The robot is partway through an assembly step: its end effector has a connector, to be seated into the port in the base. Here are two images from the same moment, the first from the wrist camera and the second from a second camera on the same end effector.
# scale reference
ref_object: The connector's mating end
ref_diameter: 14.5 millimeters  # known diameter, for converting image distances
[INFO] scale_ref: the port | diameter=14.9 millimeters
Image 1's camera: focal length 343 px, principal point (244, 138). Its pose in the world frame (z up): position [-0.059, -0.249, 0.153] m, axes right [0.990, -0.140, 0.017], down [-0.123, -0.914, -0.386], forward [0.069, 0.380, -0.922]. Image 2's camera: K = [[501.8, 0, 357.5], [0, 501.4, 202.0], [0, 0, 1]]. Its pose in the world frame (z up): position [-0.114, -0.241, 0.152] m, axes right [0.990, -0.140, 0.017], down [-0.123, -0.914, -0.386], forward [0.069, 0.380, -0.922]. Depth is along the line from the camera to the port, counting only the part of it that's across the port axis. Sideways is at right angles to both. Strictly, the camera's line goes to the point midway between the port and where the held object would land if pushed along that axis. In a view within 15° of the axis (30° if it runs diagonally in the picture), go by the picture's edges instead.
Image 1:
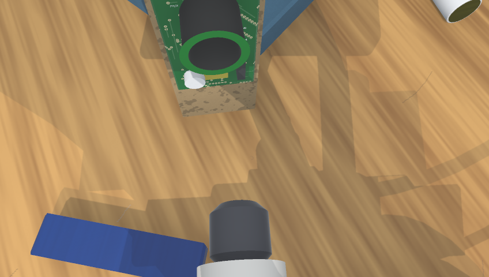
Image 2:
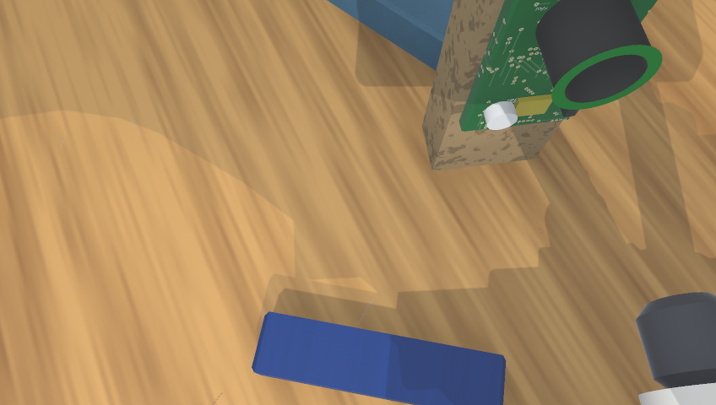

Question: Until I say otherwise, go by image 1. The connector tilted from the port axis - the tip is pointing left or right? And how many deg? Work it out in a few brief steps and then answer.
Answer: Tip at (238, 205)
10 mm back along its center line: (240, 247)
If it were straight, that would be at (244, 247)
The difference has a component of 3.7 px left
At about 4.26 px/mm, that's 3.7 / 4.26 = 0.9 mm
Its tail end leans asin(0.9 / 10) = 5° that way, so its tip points right
Final answer: 5° right
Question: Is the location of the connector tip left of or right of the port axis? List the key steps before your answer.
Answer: Tip at (238, 205), port at (215, 54)
Gap along the axis ≈ 42.0 mm
Pushed straight in, it lands at (219, 64)
Its miss has a component of 3.1 px right
Scale that way ≈ 3.49 px/mm
Offset = 3.1 / 3.49 = 0.9 mm
Final answer: Right
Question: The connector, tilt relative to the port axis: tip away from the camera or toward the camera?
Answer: Away
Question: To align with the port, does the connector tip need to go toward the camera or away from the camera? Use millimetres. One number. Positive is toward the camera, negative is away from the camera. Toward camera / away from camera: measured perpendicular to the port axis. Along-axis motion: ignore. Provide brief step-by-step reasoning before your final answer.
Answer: Image 1: tip at (238, 205), port at (215, 54)
Image 2: tip at (678, 301), port at (605, 80)
Let g be the gap along the axis, d the offset away from image 1's camera, and s the offset to the right in image 1
s ≈ 0.9 mm
In image 1 it looks 36.6 mm out along the axis: 0.8 g + 0.6 d = 36.6
In image 2 it looks -2.0 mm across the axis (right is positive): -0.56 d + 0.83 s = -2.0
Solving: g = 42.1 mm, d = 4.9 mm
Final answer: 4.9
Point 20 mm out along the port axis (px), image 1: (223, 118)
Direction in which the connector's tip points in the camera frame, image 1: [-0.05, -0.89, 0.46]
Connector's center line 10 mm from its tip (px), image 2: (700, 362)
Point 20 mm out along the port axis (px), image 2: (642, 173)
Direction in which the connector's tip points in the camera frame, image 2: [-0.05, -0.89, 0.46]
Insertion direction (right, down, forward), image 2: [-0.14, -0.91, 0.38]
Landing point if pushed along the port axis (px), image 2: (598, 94)
